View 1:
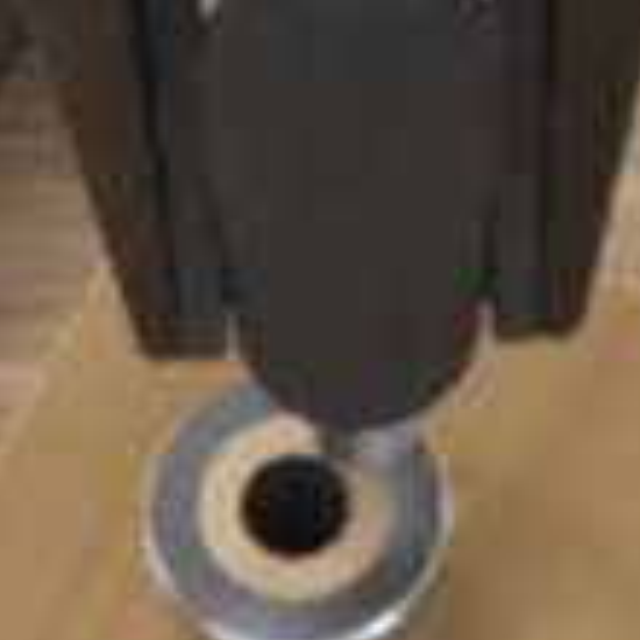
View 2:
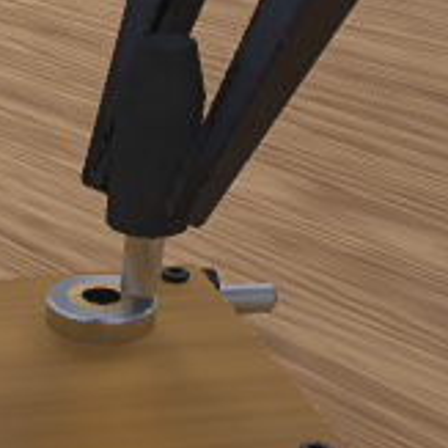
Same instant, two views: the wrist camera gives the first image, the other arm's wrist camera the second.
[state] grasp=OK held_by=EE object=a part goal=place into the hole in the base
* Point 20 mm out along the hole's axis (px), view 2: [113, 164]
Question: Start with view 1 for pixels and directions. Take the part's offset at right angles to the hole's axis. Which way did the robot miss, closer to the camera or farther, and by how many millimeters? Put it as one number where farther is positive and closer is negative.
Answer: +3.7 mm
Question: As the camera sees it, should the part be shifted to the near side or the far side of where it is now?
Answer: the near side
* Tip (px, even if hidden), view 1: [361, 426]
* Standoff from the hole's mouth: 0.5 mm
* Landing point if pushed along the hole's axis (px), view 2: [138, 296]
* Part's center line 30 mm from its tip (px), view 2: [162, 88]
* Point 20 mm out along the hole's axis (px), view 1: [271, 306]
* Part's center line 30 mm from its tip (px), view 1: [350, 51]
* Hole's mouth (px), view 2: [101, 296]
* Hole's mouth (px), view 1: [295, 506]
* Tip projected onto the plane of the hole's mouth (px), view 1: [361, 431]
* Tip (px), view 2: [138, 293]
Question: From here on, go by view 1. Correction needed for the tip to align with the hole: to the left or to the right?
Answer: Left
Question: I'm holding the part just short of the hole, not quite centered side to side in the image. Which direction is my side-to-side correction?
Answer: Leftward.
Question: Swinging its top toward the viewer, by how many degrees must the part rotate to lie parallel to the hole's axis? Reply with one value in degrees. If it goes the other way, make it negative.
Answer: 0.6
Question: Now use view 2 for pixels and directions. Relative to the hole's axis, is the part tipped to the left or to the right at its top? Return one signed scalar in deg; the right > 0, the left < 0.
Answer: 0.6
